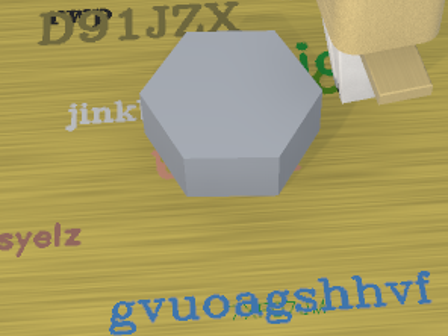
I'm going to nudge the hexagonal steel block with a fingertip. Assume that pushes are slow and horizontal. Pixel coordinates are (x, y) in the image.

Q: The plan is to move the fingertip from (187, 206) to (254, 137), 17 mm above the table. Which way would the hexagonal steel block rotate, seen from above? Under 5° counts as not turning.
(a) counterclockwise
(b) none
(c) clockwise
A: a
